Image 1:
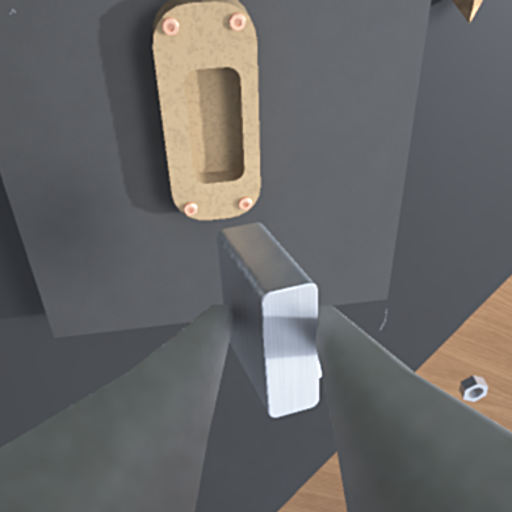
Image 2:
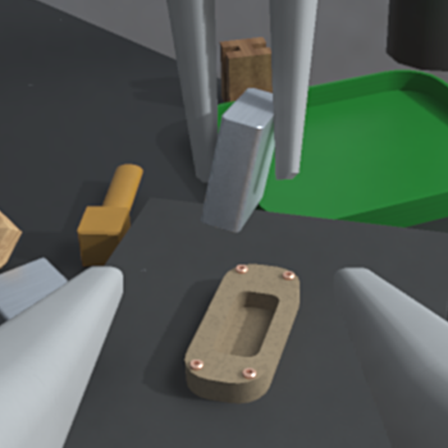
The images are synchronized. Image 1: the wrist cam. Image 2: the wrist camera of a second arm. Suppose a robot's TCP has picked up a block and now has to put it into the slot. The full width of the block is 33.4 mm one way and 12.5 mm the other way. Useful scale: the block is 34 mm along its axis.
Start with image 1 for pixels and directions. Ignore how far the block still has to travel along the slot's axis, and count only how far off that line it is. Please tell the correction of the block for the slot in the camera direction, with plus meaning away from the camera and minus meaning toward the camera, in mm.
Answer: -16.1 mm
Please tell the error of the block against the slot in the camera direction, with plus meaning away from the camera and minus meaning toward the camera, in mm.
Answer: +16.1 mm
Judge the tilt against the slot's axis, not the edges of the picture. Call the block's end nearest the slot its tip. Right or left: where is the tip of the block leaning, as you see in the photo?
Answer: left
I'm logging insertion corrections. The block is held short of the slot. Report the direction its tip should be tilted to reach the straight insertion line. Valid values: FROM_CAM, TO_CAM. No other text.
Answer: TO_CAM
